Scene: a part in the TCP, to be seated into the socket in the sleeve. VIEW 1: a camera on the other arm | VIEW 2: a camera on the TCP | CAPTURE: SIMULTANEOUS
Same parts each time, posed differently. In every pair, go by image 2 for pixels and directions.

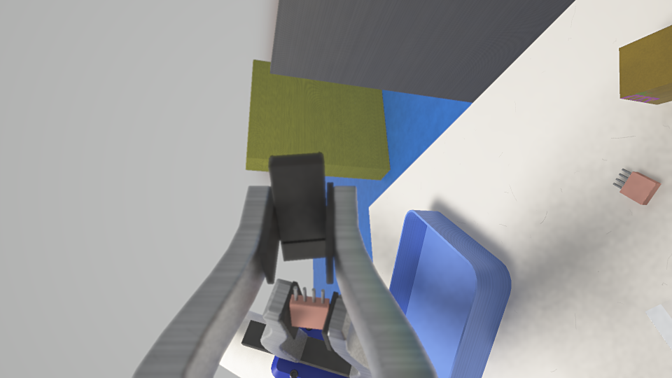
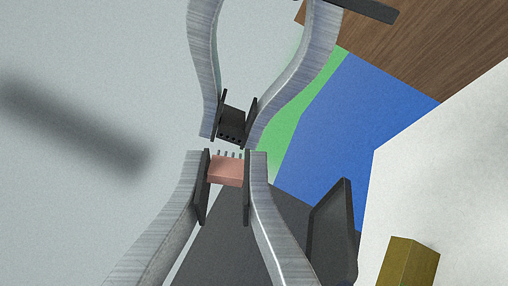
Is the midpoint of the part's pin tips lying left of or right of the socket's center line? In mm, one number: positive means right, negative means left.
0.4

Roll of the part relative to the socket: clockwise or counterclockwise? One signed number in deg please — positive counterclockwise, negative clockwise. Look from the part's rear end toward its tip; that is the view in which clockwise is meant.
13

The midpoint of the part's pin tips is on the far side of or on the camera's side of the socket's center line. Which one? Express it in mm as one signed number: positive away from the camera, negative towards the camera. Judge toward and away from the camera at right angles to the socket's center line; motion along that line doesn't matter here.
-1.6

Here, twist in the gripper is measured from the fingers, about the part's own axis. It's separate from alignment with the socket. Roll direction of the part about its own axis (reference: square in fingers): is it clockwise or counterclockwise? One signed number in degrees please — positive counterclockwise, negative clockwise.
-10

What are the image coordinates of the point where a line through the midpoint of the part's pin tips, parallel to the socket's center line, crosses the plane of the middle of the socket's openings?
[231, 135]

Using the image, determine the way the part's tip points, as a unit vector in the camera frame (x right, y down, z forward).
[0.00, -0.47, 0.89]

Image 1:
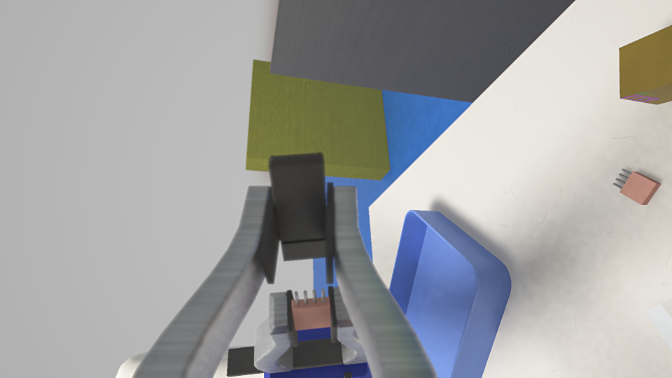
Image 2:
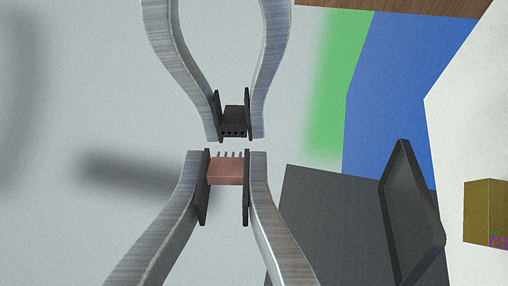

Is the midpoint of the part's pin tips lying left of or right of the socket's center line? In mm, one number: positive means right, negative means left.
0.0

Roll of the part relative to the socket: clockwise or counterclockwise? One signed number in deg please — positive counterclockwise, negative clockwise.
0

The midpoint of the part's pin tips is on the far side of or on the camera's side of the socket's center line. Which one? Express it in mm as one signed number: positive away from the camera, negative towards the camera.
0.0

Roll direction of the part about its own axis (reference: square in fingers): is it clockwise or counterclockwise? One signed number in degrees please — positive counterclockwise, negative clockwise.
0

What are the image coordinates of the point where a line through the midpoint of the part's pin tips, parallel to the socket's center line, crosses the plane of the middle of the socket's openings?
[232, 133]

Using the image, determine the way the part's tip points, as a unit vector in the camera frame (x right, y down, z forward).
[0.00, -0.47, 0.89]

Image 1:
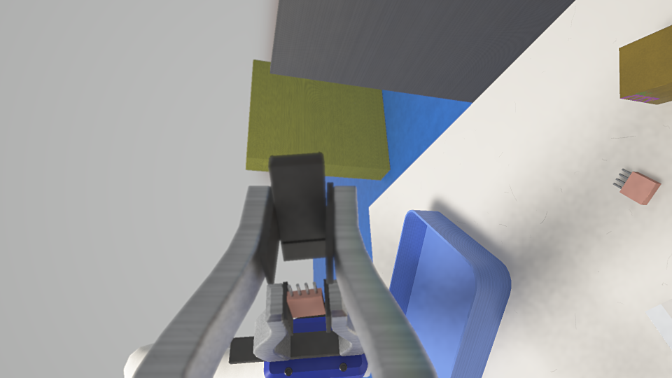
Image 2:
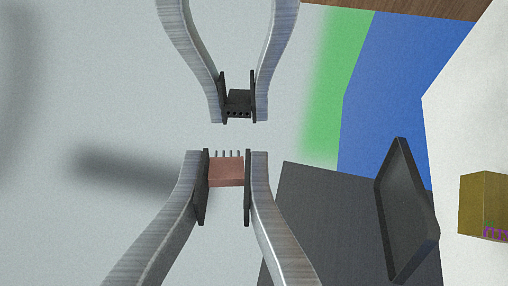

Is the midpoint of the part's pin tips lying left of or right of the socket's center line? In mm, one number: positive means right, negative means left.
-2.1

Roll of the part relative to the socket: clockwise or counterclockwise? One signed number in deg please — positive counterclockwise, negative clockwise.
2

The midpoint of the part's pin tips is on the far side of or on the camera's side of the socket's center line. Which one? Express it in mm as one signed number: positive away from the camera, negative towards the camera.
8.8

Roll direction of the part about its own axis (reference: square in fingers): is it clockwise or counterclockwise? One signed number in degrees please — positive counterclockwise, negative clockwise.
0

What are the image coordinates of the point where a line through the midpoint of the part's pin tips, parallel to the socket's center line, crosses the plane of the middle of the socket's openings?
[231, 127]

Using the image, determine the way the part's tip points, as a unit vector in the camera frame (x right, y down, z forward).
[-0.08, -0.53, 0.84]

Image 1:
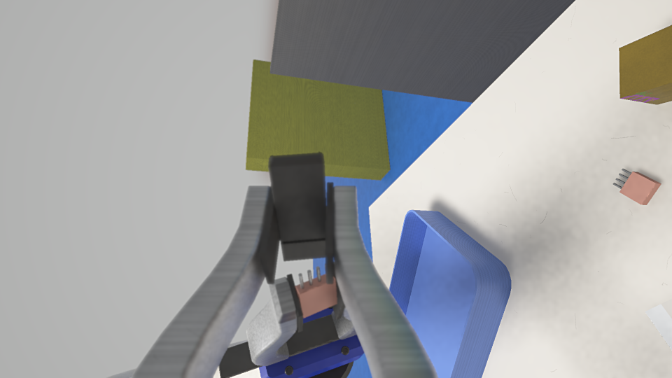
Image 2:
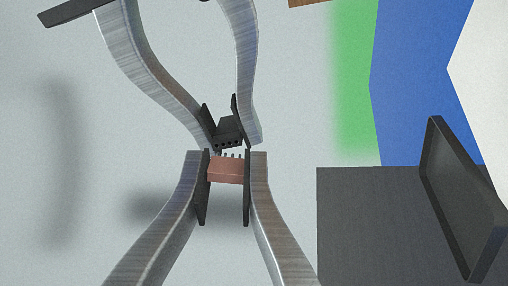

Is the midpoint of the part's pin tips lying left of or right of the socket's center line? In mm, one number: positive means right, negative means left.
2.5

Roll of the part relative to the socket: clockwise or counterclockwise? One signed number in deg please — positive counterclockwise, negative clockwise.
-19

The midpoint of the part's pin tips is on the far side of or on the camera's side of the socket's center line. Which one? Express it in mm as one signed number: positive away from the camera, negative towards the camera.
0.1

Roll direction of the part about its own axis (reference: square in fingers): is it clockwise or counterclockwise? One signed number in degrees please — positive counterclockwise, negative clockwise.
-6

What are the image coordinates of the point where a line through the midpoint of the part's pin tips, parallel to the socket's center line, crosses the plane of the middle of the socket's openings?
[231, 145]

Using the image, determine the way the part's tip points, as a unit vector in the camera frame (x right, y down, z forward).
[-0.02, -0.39, 0.92]

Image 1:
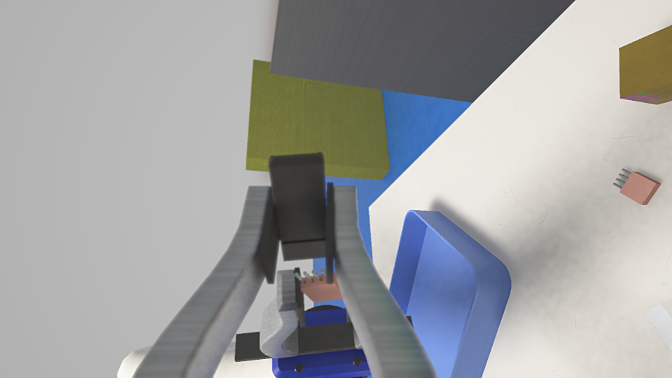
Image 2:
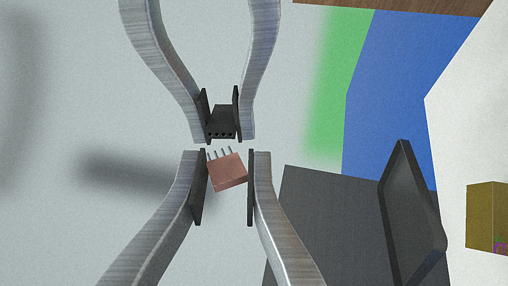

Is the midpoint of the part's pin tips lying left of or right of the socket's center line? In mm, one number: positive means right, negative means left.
0.9

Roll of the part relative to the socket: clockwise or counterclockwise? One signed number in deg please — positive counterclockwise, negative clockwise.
9

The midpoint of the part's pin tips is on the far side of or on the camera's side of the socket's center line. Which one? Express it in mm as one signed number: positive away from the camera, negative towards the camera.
2.0

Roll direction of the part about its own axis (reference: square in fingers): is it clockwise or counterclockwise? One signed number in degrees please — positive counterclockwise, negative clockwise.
7

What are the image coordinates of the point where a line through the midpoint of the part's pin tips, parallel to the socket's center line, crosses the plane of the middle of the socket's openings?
[221, 138]

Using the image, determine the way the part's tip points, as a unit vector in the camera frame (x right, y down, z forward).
[-0.35, -0.58, 0.74]
